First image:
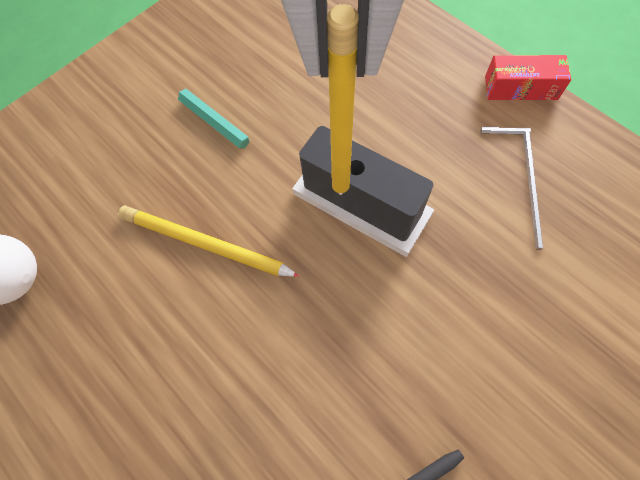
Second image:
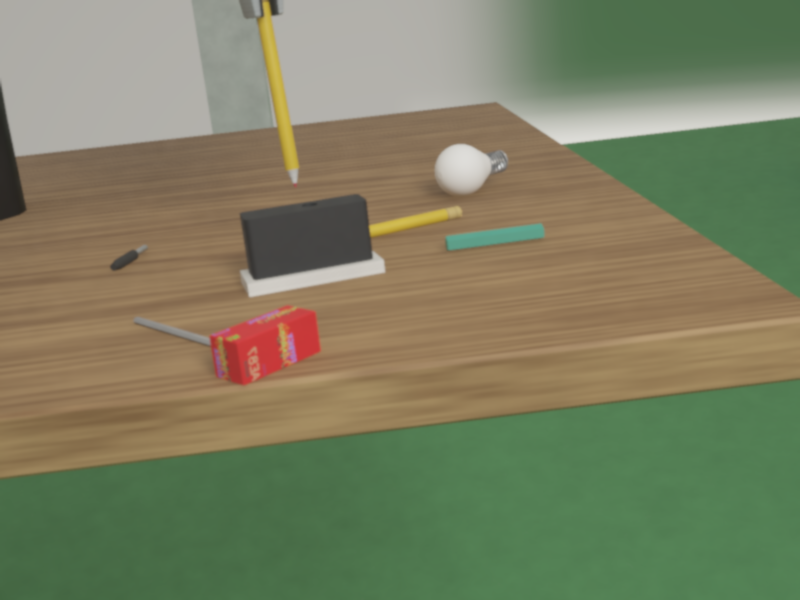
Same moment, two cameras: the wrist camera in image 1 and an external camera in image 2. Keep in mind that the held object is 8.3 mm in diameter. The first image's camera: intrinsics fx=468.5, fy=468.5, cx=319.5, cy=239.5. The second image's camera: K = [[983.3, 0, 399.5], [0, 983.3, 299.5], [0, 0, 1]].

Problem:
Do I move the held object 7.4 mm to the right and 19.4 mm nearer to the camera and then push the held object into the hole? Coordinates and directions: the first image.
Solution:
Not yet. That move goes the wrong way. Swing the held object's rear end 4 degrees further from the camera, pivoting on its lower end. Shift the held object 7.4 mm to the right and 19.4 mm further from the camera. Then push it straight in.
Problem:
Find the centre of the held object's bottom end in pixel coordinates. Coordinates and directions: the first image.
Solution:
(340, 194)
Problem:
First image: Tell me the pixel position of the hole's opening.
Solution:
(356, 167)
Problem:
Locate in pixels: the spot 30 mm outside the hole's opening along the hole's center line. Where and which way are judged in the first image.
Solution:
(357, 134)
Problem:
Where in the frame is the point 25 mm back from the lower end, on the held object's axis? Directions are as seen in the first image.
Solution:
(340, 171)
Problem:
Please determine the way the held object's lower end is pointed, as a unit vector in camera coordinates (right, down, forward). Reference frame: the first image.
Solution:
[0.04, 0.31, 0.95]
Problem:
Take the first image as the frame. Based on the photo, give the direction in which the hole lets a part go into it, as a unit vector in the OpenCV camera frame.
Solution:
[0.04, 0.37, 0.93]
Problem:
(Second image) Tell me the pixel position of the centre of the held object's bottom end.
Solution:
(295, 187)
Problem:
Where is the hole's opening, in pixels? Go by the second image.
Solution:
(309, 204)
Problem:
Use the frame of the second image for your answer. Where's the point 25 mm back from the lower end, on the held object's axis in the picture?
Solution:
(287, 144)
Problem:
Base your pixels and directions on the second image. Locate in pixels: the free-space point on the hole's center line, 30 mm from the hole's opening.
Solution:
(302, 152)
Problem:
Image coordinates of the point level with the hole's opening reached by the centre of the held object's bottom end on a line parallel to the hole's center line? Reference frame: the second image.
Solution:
(297, 199)
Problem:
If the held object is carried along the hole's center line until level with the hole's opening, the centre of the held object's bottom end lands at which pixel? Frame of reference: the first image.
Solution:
(340, 200)
